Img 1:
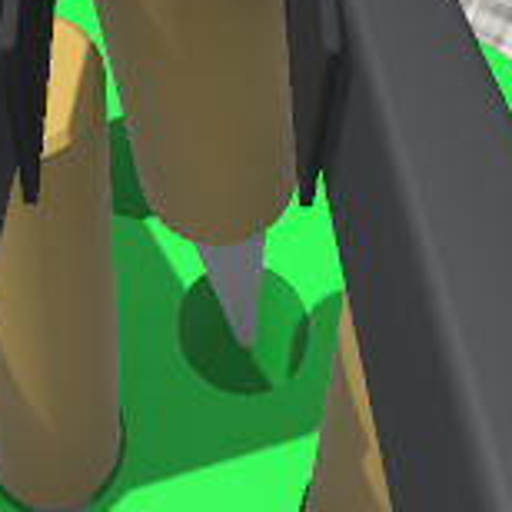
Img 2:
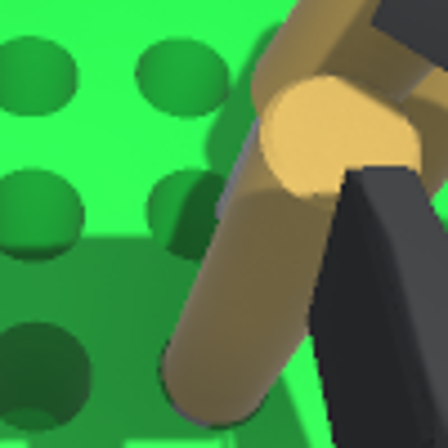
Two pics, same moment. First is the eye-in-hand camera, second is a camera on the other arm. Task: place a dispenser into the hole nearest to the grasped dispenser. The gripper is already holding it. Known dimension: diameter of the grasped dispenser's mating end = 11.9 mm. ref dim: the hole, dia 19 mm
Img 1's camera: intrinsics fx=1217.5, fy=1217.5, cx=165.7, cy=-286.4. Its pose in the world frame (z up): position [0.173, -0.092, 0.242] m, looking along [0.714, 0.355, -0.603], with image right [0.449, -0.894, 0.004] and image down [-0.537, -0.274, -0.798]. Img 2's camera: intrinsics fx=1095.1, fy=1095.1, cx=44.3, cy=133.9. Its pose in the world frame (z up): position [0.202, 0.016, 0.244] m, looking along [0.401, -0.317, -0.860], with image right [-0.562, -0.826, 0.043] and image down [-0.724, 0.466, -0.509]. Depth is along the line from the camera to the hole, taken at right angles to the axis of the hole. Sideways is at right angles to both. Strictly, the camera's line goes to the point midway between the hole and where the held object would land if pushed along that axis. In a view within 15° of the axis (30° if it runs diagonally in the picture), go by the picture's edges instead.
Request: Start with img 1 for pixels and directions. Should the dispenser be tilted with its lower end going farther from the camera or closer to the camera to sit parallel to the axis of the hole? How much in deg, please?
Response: Closer, 8°

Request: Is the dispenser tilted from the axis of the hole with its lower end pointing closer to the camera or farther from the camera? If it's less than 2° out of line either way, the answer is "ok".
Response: Farther

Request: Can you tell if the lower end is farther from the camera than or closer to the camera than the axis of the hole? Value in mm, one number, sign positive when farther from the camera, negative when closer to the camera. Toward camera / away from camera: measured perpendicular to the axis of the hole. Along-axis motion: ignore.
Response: -3.9

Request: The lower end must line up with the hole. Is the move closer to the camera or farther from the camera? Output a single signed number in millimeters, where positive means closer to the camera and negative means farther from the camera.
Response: -3.9

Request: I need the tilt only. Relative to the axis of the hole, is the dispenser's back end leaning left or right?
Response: Left

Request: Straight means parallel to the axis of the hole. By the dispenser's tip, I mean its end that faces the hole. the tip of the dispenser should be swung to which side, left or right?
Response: left

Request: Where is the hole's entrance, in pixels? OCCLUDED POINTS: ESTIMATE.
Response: x=243, y=325

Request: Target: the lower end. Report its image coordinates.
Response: x=245, y=337

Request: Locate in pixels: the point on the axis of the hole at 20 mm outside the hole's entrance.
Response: x=249, y=251

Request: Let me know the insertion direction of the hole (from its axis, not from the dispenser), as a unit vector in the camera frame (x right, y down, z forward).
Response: [0.00, 0.80, 0.60]

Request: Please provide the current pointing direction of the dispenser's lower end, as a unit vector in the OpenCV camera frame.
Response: [0.10, 0.72, 0.69]

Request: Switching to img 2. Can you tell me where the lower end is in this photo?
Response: x=221, y=212

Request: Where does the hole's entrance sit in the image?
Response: x=197, y=214

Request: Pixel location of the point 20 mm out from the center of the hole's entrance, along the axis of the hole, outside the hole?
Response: x=217, y=160

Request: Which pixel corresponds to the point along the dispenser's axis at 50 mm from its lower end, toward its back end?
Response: x=310, y=100

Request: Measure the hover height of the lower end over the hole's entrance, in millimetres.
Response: 4.5 mm

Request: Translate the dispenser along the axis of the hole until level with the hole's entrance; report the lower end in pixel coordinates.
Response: x=216, y=223

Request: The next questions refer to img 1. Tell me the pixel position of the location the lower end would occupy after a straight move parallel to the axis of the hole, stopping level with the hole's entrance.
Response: x=244, y=353

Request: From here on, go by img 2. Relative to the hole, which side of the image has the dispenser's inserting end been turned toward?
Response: Left

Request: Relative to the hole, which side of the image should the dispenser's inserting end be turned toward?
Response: Right
